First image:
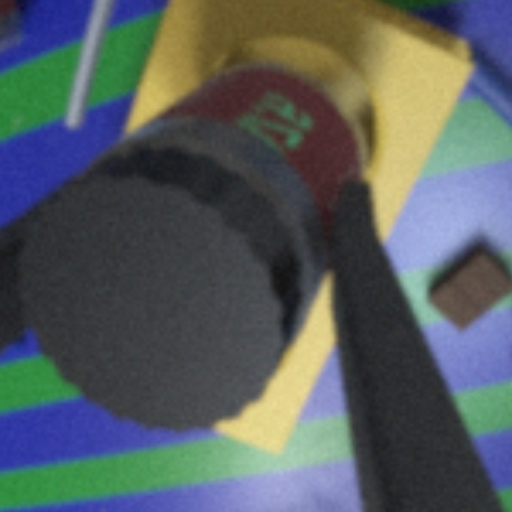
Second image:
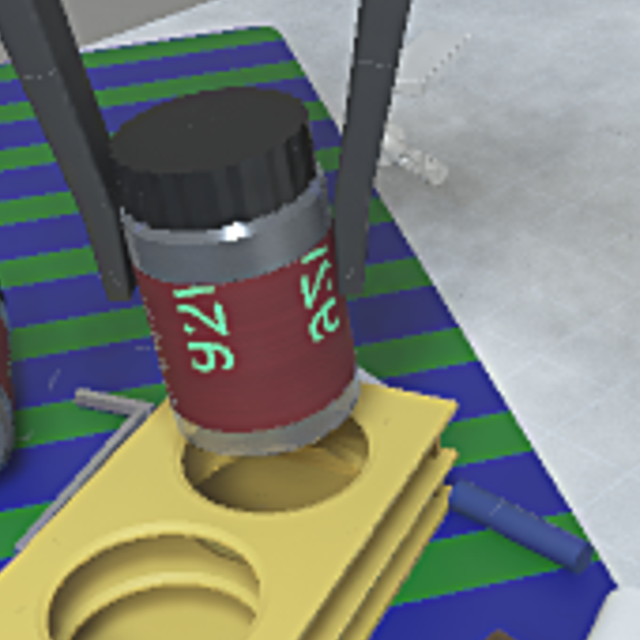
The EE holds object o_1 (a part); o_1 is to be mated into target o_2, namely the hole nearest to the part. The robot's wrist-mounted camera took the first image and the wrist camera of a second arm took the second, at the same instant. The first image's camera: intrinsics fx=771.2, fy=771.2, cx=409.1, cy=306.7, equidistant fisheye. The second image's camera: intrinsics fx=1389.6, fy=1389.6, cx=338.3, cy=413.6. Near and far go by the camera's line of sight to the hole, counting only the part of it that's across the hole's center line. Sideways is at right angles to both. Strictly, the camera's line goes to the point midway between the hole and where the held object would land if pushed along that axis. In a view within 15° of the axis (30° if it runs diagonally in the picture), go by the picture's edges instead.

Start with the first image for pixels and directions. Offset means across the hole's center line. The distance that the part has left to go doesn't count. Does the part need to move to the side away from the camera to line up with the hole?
No
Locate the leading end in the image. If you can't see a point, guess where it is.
(270, 157)
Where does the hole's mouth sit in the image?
(281, 132)
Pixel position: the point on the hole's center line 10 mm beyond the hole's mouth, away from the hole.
(273, 146)
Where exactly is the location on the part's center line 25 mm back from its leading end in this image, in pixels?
(233, 201)
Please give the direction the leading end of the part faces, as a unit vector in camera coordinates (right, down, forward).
[0.10, -0.48, 0.87]
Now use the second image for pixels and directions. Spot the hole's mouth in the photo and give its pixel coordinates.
(274, 448)
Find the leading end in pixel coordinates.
(268, 405)
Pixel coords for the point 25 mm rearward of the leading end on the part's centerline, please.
(247, 309)
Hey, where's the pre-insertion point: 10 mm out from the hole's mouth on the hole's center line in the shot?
(270, 412)
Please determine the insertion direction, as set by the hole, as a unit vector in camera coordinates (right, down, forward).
[0.06, 0.81, 0.59]
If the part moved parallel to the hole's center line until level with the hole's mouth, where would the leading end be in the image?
(273, 452)
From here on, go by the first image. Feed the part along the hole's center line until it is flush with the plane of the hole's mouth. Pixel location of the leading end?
(281, 138)
